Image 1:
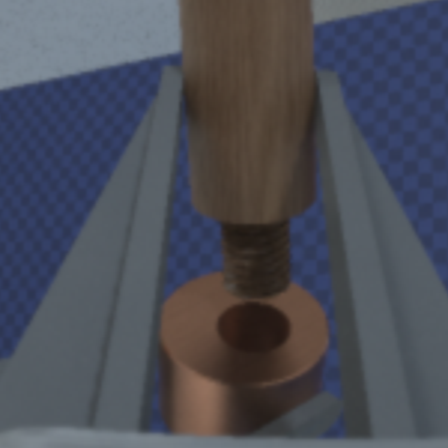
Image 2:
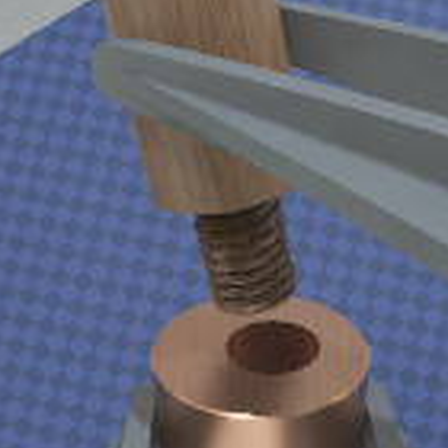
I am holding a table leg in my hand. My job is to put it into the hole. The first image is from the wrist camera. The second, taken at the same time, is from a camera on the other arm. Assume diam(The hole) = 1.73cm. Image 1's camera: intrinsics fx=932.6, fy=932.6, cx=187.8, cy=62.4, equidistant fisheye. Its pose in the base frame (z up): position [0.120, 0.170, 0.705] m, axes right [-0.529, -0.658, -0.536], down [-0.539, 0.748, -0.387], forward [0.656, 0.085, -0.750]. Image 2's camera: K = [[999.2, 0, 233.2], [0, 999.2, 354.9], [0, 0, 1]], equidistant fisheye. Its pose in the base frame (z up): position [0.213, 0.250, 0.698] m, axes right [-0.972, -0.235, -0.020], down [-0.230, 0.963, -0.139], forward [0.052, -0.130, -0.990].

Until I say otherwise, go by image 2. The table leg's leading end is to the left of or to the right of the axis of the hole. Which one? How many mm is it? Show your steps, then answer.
Tip at [255, 294], hole at [273, 346]
Gap along the axis ≈ 8.8 mm
Pushed straight in, it lands at [255, 335]
Its miss has a component of 17.8 px left
Scale that way ≈ 5.44 px/mm
Offset = 17.8 / 5.44 = 3.3 mm
Answer: 3.3 mm left
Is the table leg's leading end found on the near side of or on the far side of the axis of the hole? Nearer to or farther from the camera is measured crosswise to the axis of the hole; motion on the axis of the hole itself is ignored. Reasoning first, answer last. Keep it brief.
Image 2: tip at [255, 294], hole at [273, 346]
Image 1: tip at [257, 284], hole at [253, 326]
Let g be the gap along the axis, d the offset away from image 2's camera, and s the offset to the right in image 2
s ≈ -3.3 mm
In image 2 it looks 9.3 mm out along the axis: 0.83 g + 0.56 d + 0.01 s = 9.3
In image 1 it looks 0.0 mm across the axis (right is positive): 0.68 d + 0.74 s = 0.0
Solving: g = 8.8 mm, d = 3.6 mm
Answer: Far side
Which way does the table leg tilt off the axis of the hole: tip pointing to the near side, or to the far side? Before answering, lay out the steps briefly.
If it were straight, the table leg would be seen about 59° from end-on
It's seen about 63° from end-on
Its rear end leans 63 - 59 = 4° to the far side, so its tip points to the near side
Answer: Near side
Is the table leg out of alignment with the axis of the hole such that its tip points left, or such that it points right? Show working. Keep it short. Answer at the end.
Tip at [255, 294]
50 mm back along its center line: [195, 26]
If it were straight, that would be at [253, 25]
The difference has a component of 59.0 px left
At about 6.27 px/mm, that's 59.0 / 6.27 = 9.4 mm
Its rear end leans asin(9.4 / 50) = 11° that way, so its tip points right
Answer: Right
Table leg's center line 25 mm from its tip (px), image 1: [253, 185]
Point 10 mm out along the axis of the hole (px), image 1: [256, 294]
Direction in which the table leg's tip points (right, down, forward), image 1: [0.06, 0.96, 0.28]
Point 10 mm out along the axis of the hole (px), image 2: [273, 299]
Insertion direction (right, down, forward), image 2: [0.01, 0.82, 0.57]
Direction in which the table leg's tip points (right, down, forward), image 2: [0.20, 0.84, 0.50]
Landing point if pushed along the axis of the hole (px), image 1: [255, 312]
